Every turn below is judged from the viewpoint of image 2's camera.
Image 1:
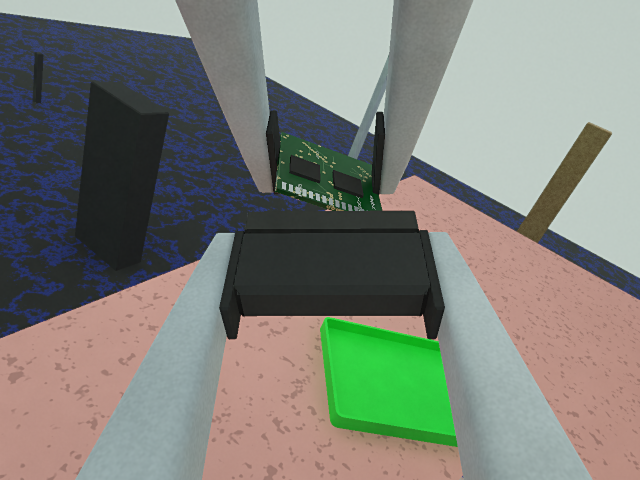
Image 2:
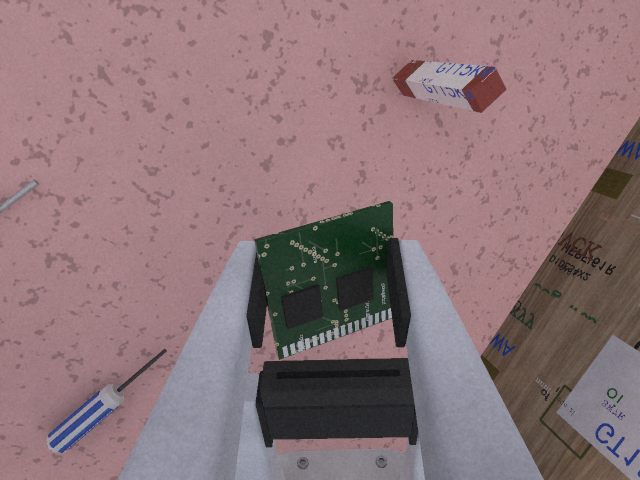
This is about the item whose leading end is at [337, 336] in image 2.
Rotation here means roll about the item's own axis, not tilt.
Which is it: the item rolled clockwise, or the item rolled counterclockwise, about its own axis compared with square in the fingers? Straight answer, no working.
counterclockwise
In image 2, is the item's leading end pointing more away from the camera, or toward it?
away
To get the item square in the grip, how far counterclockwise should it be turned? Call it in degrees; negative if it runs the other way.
-23
